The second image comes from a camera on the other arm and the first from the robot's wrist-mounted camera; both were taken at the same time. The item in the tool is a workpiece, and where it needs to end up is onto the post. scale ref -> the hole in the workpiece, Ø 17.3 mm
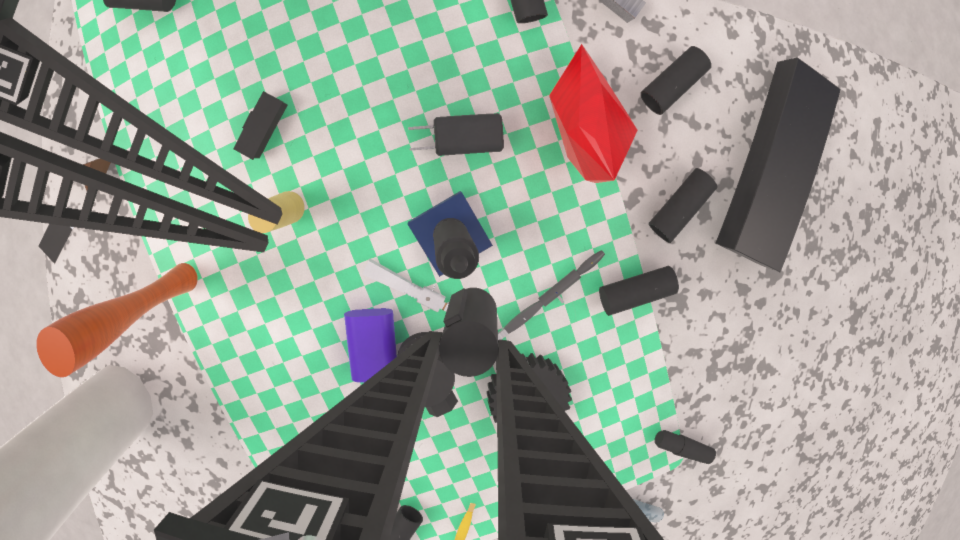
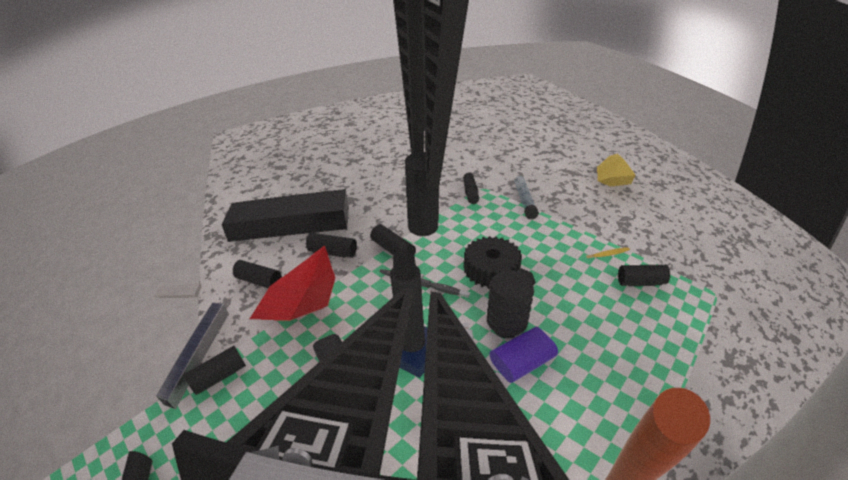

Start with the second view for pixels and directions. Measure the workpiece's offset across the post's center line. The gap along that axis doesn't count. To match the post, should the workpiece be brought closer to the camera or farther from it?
Closer
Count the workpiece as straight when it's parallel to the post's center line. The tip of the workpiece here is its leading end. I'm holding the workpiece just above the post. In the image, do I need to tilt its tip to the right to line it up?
Yes
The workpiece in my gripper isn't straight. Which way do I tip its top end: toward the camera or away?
Away from the camera.
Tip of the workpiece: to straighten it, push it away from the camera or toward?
Toward
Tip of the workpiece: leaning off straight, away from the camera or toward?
Away
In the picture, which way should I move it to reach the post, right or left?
left
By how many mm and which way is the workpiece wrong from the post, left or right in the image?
14 mm right
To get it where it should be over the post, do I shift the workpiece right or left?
left
